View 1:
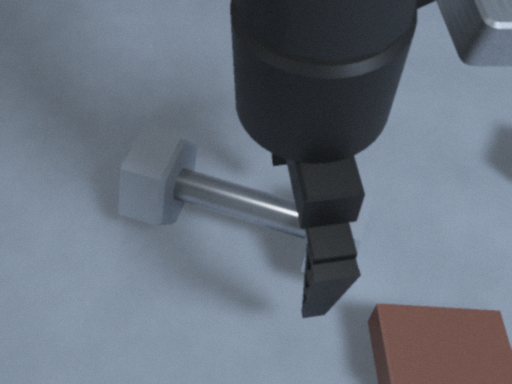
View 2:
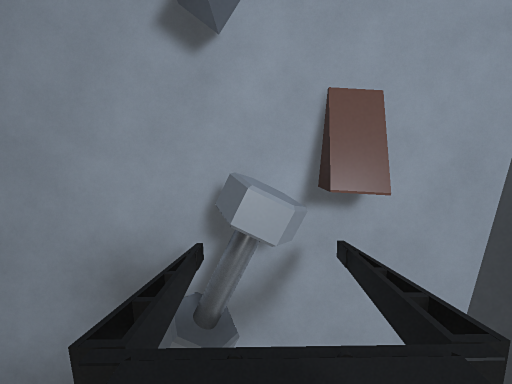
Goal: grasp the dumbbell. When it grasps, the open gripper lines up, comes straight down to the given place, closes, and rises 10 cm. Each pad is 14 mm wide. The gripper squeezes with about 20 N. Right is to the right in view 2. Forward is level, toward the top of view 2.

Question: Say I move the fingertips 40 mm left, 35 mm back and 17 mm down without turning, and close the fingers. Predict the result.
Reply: It slips out of the fingers as they lift.

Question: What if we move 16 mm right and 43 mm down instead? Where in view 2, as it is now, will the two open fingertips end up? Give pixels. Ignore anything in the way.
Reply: (230, 233) and (337, 231)

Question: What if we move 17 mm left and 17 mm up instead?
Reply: (174, 260) and (321, 258)

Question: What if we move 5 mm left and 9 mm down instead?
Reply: (200, 246) and (326, 244)

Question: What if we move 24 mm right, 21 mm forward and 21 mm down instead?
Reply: (235, 218) and (356, 216)
